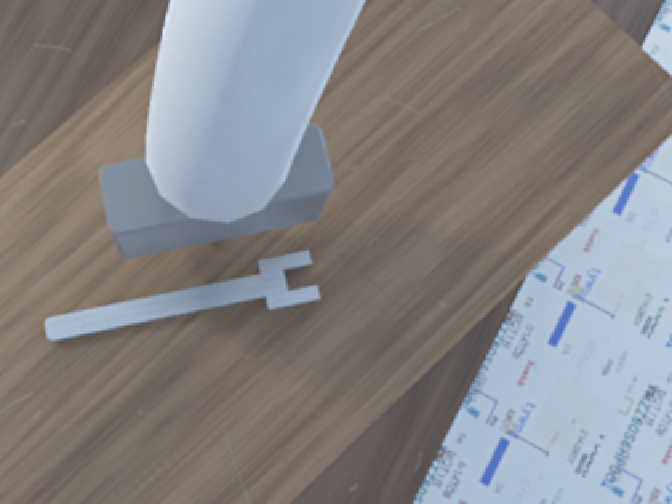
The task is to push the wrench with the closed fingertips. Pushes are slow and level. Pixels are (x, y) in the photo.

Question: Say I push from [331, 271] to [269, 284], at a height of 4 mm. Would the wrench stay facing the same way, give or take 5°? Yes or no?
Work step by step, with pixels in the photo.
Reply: In the photo, it goes mostly left.
The center of mass is at [193, 300].
The push's line passes through the center of mass.
Pushing left, through the center of mass, slides it with almost no turn.
Answer: Yes
